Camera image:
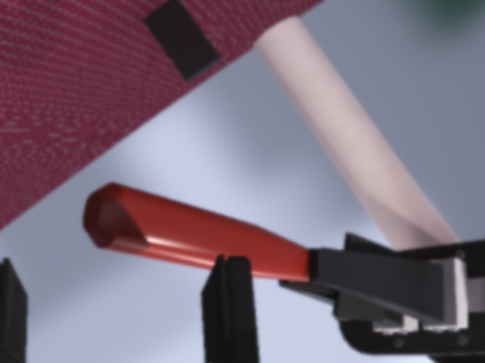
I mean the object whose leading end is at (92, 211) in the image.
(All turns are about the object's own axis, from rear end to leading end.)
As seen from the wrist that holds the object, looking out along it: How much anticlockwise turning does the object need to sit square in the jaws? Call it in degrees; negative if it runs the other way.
-12
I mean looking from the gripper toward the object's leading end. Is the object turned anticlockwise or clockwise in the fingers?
anticlockwise
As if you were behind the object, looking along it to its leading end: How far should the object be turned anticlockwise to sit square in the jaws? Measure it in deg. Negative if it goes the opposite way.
-12
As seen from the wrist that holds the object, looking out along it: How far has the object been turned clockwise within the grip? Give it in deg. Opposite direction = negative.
-12
